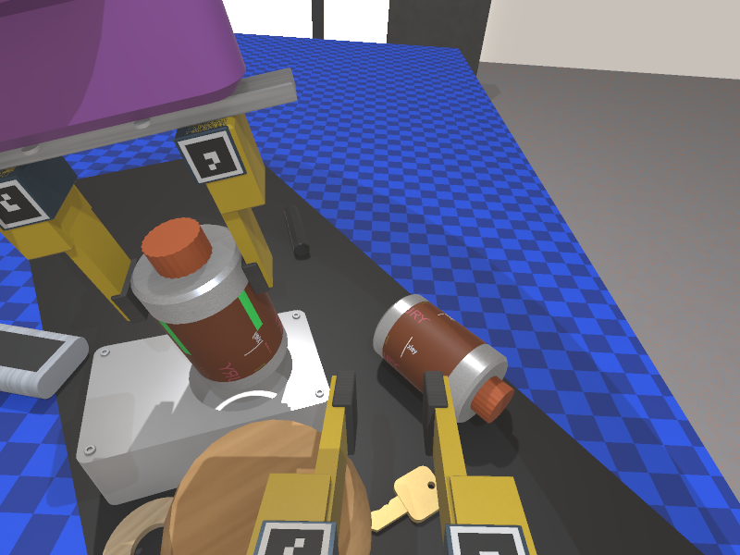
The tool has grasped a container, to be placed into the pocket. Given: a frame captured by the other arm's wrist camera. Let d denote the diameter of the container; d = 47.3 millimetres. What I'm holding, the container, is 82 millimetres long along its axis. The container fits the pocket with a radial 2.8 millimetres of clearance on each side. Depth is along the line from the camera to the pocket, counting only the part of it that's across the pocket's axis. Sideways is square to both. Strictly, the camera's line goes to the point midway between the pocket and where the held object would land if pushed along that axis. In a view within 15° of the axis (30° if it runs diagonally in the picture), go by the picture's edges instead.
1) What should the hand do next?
Swing the container's tail end 14° right and 2° to the far side, pivoting on its lower end. Move the container 3.3 mm left and 5.1 mm to the near side. Then push it straight in.
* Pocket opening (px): (241, 367)
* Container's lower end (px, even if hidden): (245, 352)
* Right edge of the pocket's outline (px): (291, 355)
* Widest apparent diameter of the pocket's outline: 105 px
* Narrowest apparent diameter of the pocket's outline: 77 px
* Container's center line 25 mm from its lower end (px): (227, 324)
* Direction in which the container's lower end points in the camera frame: [0.15, 0.68, 0.71]
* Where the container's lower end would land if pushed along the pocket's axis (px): (246, 359)
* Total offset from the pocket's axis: 6.0 mm
